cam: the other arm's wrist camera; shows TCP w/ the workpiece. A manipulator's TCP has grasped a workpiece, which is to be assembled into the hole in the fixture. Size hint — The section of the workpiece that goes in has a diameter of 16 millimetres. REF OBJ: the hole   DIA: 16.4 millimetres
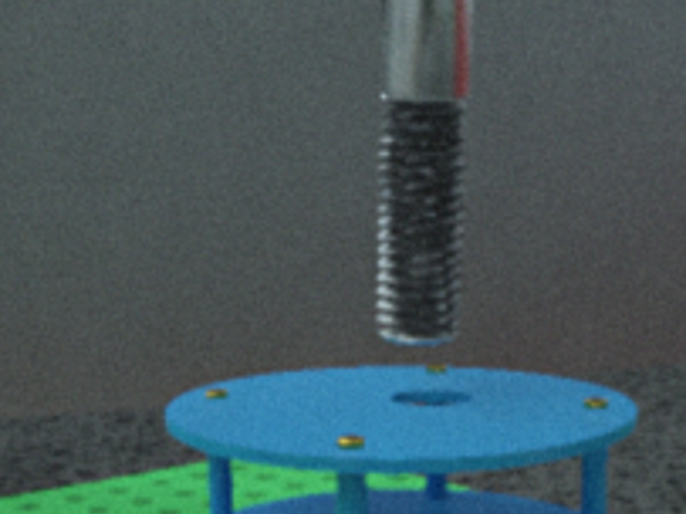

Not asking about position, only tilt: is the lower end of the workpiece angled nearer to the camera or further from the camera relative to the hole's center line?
further
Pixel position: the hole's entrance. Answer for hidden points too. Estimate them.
[430, 397]
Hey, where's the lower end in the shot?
[417, 333]
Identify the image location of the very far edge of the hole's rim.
[430, 390]
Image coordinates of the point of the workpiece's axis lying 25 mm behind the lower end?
[421, 202]
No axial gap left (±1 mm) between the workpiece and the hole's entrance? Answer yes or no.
no
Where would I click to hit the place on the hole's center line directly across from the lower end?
[430, 328]
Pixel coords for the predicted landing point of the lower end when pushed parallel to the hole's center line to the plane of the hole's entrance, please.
[418, 405]
